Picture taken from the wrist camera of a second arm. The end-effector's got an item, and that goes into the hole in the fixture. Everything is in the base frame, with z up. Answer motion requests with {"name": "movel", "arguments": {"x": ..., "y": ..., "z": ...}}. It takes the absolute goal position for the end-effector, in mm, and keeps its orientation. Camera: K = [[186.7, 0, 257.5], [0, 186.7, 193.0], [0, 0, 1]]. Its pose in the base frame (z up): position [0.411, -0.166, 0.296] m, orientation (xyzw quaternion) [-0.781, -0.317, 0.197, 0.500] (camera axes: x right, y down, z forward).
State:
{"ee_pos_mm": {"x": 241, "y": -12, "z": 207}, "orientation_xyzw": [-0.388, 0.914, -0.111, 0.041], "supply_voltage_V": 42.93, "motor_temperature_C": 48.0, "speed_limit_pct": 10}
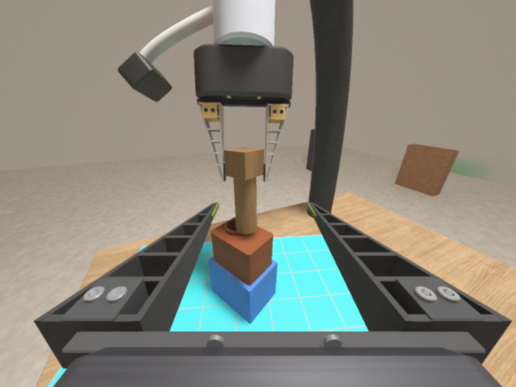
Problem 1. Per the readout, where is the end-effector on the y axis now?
-12 mm
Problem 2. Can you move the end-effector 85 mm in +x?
{"name": "movel", "arguments": {"x": 326, "y": -12, "z": 207}}
